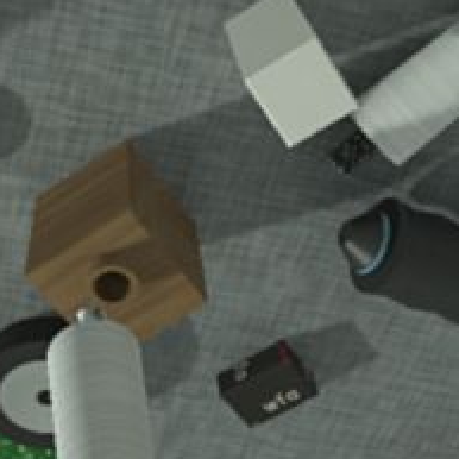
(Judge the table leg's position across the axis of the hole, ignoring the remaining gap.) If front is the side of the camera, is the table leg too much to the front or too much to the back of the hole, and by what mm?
Too much to the back, 3 mm.
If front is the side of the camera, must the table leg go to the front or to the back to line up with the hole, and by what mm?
To the front, 3 mm.
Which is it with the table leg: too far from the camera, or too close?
Too far from the camera, 3 mm.
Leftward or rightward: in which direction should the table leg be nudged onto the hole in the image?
Rightward
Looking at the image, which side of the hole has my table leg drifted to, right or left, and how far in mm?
Left, 6 mm
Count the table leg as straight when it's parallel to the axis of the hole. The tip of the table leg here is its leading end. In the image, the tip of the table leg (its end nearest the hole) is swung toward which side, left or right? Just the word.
left
